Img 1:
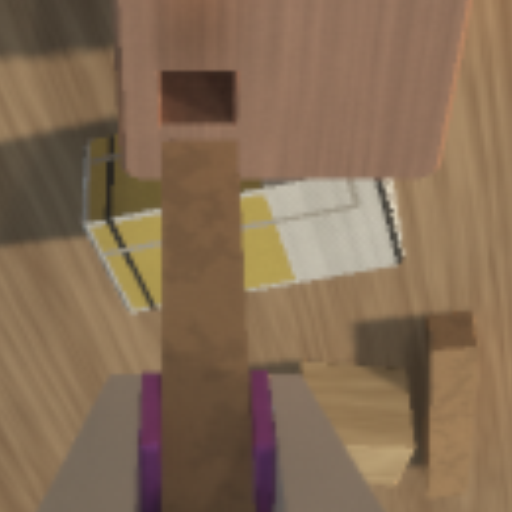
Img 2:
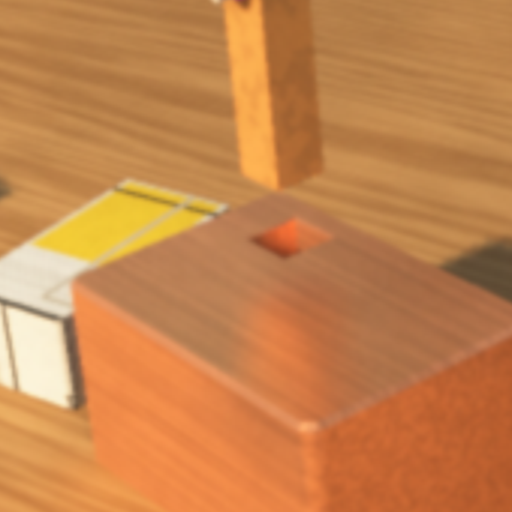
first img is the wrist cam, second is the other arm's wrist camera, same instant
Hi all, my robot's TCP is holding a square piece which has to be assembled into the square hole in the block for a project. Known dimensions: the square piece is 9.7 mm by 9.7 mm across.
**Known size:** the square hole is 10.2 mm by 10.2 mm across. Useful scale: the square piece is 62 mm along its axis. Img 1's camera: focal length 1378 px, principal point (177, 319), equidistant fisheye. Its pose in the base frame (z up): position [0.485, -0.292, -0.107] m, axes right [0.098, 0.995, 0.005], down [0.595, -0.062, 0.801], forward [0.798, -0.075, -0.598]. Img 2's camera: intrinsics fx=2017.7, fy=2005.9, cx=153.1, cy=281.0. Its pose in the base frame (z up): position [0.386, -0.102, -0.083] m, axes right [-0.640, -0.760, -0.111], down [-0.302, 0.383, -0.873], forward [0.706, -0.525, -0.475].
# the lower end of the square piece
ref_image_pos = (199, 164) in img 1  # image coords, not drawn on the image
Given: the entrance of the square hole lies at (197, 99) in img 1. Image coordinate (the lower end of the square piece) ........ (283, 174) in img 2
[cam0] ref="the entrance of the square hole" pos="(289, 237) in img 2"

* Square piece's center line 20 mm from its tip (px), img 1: (202, 285)
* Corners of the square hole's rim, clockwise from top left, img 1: (159, 72), (236, 72), (234, 126), (160, 126)
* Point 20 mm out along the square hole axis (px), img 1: (199, 210)
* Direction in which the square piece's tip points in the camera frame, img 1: [-0.01, -0.80, 0.60]
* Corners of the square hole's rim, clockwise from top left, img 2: (247, 238), (294, 218), (332, 236), (284, 257)
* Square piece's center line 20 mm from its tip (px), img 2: (272, 64)
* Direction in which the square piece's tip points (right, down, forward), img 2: [0.12, 0.87, 0.48]
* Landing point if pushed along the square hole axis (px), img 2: (289, 237)
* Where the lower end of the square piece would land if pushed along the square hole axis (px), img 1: (197, 100)

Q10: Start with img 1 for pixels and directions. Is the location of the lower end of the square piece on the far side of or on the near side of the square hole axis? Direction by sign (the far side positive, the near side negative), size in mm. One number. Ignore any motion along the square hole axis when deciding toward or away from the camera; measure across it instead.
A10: 0.2

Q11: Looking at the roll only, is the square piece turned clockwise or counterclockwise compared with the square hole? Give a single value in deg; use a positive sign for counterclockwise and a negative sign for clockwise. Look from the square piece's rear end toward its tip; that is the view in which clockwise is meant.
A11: 0.0
